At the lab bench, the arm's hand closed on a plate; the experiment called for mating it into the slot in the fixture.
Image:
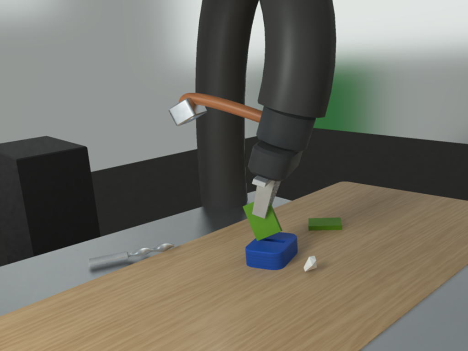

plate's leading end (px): (269, 235)
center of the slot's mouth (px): (272, 240)
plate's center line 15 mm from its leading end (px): (264, 224)
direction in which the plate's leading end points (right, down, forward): [0.38, 0.92, -0.11]
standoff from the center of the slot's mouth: 8.5 mm
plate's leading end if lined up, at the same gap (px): (271, 233)
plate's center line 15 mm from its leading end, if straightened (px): (269, 223)
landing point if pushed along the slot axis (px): (270, 242)
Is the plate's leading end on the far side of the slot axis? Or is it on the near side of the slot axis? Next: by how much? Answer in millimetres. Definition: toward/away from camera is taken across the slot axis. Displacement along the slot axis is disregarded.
Unclear from this view: somewhere between 14.0 mm to the near side and 0.0 mm. I'd look again from closer, or from another side.
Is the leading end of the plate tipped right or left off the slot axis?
right
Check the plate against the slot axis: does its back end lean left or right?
left
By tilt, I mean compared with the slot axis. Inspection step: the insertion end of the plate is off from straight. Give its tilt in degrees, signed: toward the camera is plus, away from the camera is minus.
20°
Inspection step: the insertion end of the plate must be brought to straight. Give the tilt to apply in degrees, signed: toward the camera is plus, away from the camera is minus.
-20°
